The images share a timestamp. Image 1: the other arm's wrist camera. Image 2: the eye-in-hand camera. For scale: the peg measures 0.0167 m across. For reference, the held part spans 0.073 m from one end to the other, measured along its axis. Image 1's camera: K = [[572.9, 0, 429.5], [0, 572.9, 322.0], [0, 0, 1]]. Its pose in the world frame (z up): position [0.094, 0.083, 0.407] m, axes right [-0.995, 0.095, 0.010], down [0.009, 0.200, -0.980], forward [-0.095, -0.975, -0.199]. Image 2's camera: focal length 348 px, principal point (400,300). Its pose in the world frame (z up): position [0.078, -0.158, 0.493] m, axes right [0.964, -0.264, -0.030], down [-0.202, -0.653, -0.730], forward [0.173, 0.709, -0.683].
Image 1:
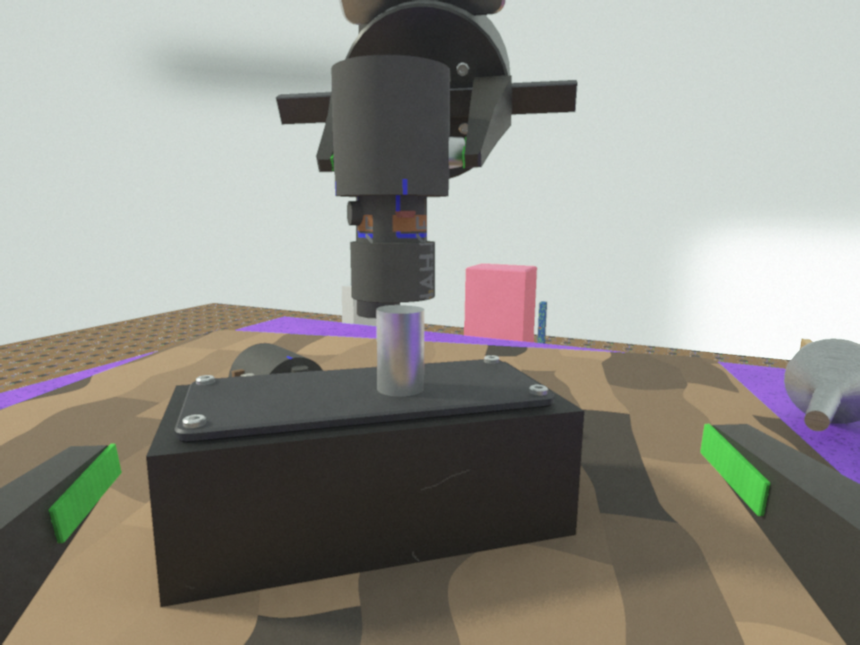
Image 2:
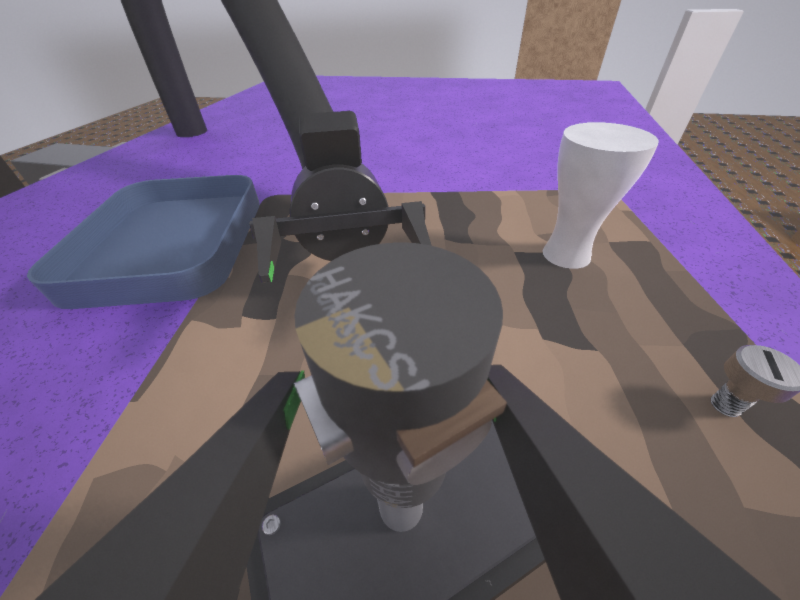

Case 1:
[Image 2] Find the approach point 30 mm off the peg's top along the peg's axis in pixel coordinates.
(395,436)
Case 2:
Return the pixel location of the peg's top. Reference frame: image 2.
(398,478)
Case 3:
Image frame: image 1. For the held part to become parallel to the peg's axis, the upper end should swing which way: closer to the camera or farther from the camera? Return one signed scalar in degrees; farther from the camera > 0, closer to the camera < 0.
-1
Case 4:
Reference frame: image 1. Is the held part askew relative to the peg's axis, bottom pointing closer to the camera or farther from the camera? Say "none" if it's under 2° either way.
none
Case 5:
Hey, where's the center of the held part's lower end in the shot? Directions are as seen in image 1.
(393,296)
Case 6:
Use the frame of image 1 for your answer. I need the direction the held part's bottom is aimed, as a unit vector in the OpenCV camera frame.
[0.00, 0.98, 0.18]
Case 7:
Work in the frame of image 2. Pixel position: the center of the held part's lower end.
(403,459)
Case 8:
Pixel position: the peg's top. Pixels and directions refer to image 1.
(400,309)
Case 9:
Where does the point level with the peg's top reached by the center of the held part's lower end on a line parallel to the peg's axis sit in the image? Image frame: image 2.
(403,465)
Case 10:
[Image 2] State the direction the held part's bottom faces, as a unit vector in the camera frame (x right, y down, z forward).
[0.02, 0.72, 0.69]
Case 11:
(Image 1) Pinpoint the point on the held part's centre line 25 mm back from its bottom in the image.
(392,222)
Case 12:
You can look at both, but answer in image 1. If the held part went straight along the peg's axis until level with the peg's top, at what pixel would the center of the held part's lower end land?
(393,311)
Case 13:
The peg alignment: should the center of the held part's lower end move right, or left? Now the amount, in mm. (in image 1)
2.5 mm right
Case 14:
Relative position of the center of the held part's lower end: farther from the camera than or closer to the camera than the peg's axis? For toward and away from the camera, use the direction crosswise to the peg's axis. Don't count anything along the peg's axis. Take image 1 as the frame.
closer
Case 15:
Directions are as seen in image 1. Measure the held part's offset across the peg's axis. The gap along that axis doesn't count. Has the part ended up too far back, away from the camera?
No
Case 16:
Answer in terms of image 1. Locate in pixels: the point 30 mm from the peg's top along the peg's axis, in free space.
(400,222)
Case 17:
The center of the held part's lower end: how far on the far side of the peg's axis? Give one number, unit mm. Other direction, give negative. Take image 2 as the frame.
3.9
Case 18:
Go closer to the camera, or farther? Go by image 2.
Closer.
